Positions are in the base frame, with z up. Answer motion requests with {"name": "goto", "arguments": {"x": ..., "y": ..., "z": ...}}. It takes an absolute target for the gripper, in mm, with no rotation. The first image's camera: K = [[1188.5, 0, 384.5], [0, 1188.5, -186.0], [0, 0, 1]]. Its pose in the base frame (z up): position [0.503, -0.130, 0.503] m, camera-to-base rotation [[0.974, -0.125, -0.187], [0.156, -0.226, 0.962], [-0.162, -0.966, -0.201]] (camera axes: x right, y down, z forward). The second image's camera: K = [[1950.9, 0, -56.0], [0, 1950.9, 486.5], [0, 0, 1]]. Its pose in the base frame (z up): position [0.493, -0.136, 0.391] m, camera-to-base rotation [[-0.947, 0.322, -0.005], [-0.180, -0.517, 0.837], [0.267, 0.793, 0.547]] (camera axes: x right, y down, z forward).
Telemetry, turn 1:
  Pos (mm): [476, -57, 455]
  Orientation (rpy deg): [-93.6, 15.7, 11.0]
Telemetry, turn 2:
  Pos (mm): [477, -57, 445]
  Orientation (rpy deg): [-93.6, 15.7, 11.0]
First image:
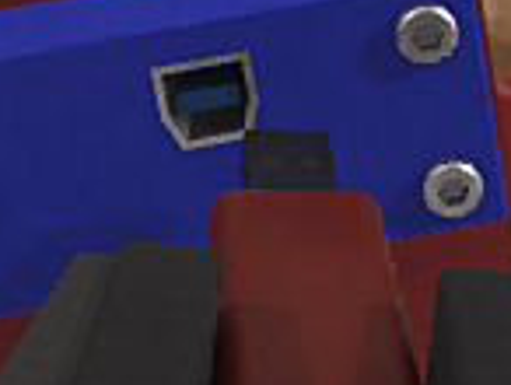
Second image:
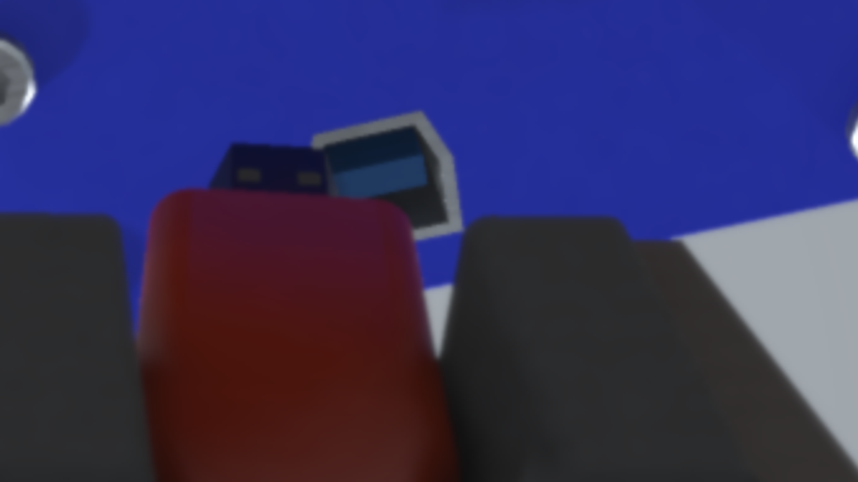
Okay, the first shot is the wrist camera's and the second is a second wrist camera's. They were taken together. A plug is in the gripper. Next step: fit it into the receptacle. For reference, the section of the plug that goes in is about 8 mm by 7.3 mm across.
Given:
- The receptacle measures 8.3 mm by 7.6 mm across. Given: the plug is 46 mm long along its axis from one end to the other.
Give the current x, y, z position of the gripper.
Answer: [477, -57, 445]

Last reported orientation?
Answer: [-93.6, 15.7, 11.0]

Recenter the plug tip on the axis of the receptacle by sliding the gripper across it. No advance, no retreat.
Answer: {"name": "goto", "arguments": {"x": 470, "y": -59, "z": 449}}

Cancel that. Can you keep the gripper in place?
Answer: {"name": "goto", "arguments": {"x": 477, "y": -57, "z": 445}}
